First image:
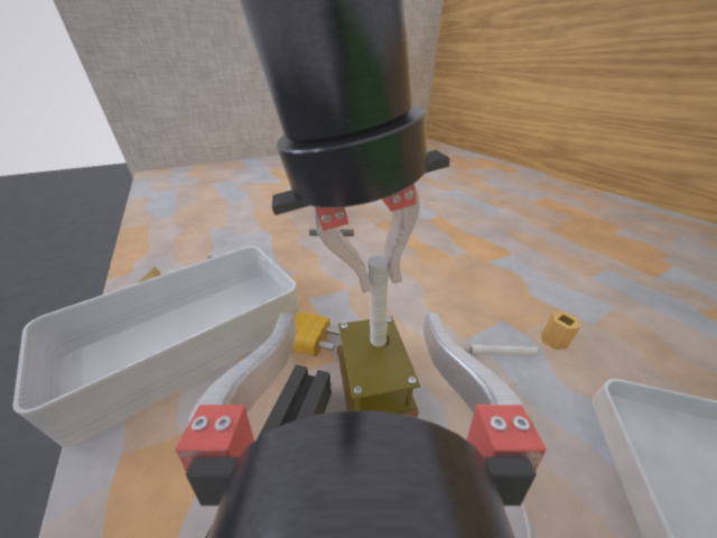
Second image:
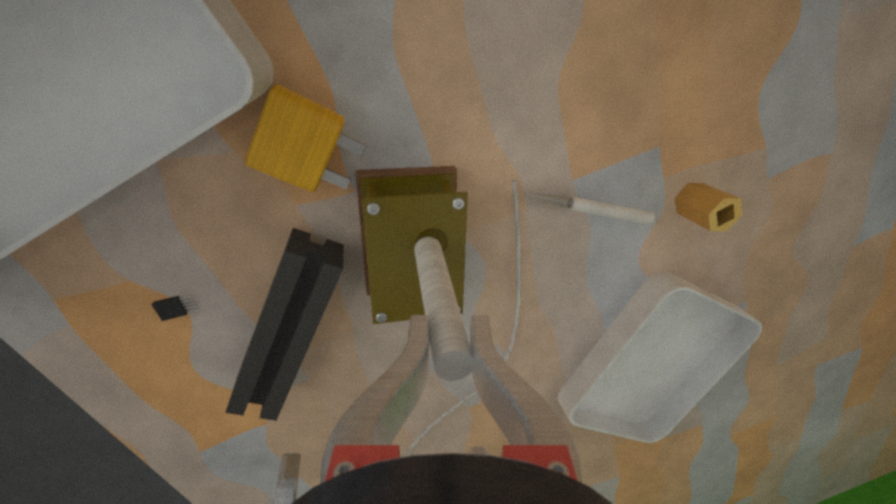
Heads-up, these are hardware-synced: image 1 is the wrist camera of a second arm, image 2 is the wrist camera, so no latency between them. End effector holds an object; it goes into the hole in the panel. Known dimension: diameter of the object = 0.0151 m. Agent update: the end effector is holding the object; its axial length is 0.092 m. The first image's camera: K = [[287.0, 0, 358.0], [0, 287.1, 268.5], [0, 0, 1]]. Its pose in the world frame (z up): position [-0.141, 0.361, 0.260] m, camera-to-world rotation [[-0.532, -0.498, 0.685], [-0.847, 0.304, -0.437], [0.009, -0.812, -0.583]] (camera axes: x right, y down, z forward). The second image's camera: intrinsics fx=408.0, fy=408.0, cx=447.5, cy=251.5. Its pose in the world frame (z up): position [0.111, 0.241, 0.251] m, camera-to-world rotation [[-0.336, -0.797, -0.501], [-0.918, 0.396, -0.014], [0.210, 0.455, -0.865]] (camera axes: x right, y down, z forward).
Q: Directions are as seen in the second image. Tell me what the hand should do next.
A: Swing the object's back end 4 degrees to the right, pivoting on its tip. Move the object 3.5 mm to the right. Then push it straight in.
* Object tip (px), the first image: (378, 340)
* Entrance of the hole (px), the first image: (380, 339)
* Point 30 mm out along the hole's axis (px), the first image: (382, 317)
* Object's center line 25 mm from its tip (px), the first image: (378, 322)
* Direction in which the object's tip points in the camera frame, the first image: [0.04, 0.79, 0.61]
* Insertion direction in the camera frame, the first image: [-0.01, 0.81, 0.58]
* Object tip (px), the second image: (427, 249)
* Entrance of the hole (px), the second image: (432, 242)
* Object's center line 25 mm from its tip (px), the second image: (433, 272)
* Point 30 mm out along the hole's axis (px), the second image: (442, 268)
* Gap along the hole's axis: 2.9 mm
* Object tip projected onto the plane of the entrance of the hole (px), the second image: (426, 246)
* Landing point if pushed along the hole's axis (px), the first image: (378, 342)
